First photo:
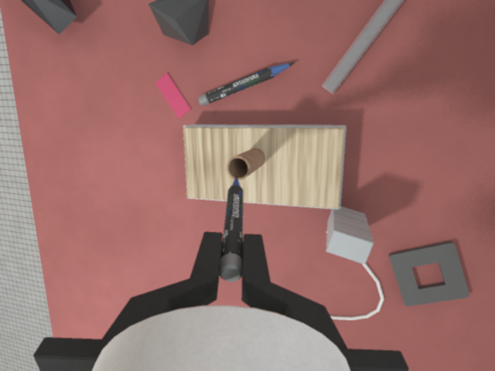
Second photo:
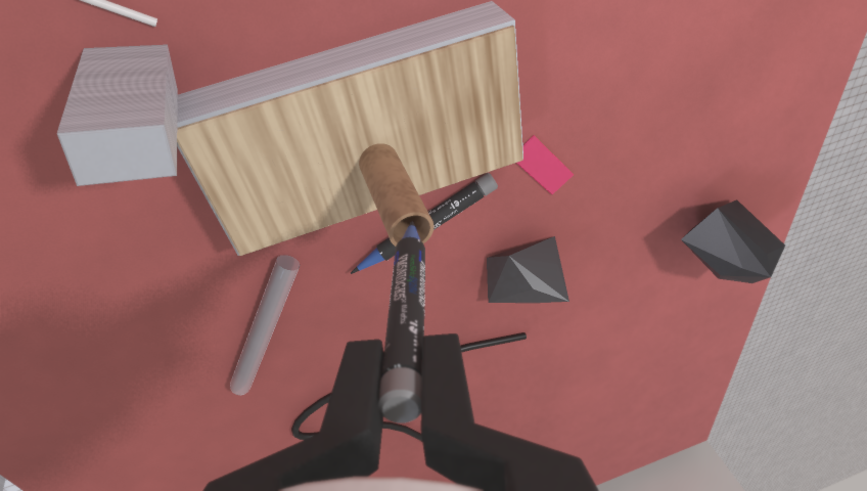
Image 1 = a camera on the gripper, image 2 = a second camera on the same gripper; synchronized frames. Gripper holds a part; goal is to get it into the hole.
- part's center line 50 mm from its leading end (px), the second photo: (407, 305)
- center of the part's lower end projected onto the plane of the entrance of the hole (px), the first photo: (237, 176)
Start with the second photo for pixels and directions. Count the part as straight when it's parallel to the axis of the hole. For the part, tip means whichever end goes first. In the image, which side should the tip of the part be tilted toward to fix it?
Left
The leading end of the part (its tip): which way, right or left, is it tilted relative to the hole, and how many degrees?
Right, 13°
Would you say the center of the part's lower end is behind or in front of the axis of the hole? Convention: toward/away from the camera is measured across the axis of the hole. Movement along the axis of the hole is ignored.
in front
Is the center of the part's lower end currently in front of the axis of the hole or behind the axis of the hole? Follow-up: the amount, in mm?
in front, 6 mm
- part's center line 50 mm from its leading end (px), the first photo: (233, 220)
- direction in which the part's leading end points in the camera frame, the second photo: [-0.01, -0.48, 0.88]
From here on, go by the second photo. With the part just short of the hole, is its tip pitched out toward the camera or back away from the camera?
Back away from the camera
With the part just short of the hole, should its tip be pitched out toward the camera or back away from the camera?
Out toward the camera
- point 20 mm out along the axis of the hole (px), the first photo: (228, 173)
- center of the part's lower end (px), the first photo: (236, 177)
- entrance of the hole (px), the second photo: (411, 231)
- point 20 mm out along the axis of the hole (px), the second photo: (429, 267)
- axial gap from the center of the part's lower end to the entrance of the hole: 2 mm
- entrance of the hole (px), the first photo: (238, 168)
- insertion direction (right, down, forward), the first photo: [0.27, -0.23, 0.94]
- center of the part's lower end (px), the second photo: (412, 222)
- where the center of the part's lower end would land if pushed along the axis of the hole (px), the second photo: (410, 218)
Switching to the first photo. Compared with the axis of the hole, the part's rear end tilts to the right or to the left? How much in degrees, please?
right, 15°
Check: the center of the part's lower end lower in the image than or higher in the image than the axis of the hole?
lower
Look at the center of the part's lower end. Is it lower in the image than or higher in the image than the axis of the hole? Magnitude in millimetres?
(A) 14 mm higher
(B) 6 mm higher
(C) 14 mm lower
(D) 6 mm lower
D
